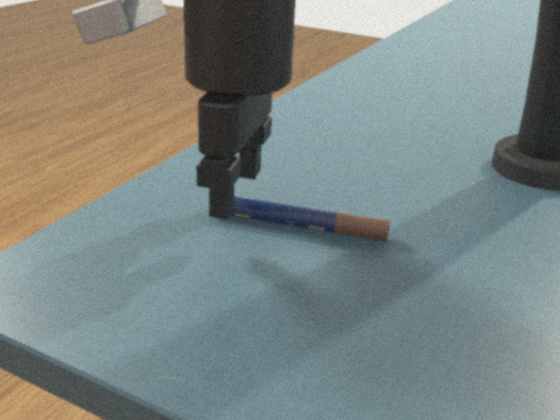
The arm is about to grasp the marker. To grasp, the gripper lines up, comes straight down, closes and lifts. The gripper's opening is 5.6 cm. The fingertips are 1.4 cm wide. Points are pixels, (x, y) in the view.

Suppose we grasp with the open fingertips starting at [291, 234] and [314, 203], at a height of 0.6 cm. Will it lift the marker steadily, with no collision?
Yes.
